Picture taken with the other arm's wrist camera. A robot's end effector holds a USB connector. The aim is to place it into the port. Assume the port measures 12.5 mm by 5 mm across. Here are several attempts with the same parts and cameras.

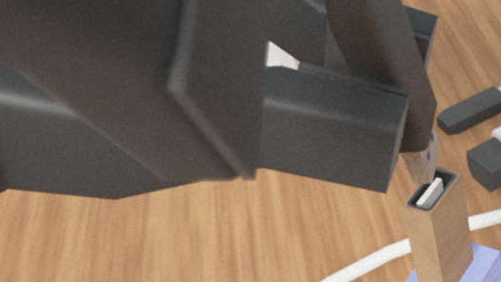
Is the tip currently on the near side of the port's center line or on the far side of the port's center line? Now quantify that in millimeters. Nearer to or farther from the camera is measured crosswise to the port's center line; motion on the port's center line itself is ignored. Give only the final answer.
0 mm
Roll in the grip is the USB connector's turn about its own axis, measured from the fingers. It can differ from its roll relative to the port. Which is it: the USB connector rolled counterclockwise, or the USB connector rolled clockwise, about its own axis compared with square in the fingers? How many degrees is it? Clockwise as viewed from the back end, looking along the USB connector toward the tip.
0 deg
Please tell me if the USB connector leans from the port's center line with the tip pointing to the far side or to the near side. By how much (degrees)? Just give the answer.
8 deg to the far side
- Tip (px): [427, 163]
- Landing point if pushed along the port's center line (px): [431, 188]

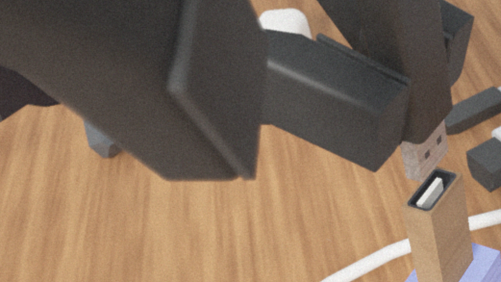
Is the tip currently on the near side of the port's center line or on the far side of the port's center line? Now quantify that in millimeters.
0 mm
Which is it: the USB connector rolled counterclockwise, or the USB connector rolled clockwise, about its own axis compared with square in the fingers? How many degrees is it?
0 deg
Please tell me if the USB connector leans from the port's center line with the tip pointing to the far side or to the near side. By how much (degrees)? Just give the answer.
0 deg
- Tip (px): [427, 164]
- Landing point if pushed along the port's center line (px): [432, 189]

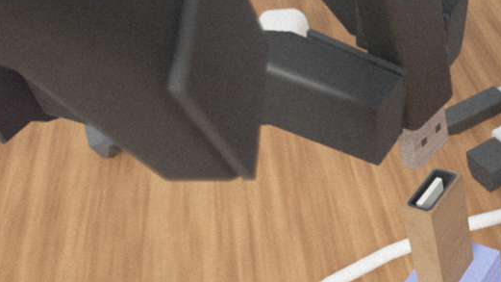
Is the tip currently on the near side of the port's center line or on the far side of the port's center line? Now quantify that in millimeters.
0 mm
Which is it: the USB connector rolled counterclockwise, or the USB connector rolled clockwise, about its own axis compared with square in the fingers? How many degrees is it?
7 deg clockwise
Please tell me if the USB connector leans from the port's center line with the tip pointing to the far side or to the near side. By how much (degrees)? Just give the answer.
0 deg
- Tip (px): [426, 152]
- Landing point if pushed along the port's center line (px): [432, 189]

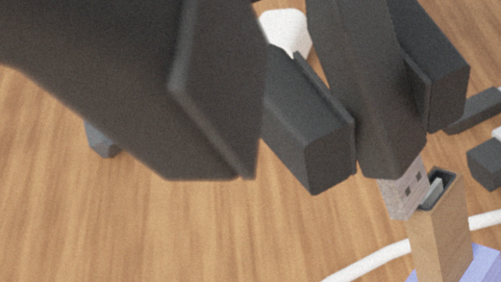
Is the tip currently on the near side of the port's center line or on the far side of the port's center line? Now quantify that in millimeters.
8 mm to the near side
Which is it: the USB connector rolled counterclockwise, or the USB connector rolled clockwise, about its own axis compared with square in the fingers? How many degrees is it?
30 deg counterclockwise
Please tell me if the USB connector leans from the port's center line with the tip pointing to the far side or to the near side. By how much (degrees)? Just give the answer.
7 deg to the near side
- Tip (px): [411, 203]
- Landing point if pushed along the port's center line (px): [413, 215]
